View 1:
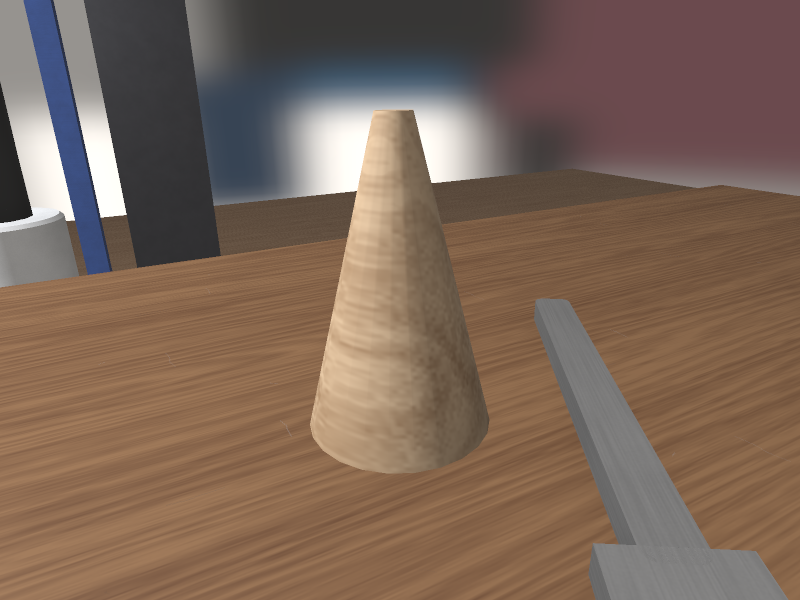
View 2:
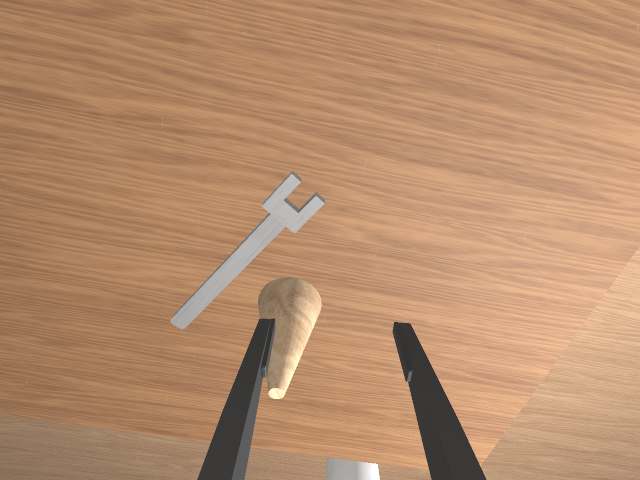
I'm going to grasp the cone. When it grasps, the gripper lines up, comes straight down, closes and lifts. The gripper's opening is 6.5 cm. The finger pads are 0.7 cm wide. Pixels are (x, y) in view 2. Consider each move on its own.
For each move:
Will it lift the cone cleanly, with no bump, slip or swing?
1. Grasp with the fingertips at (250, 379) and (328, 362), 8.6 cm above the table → Yes.
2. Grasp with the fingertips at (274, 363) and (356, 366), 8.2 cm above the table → No.
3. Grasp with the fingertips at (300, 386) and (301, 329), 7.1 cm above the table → No.
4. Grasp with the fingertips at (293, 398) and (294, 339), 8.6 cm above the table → No.
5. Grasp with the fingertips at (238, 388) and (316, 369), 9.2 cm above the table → Yes.
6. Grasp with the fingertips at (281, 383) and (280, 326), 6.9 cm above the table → Yes.
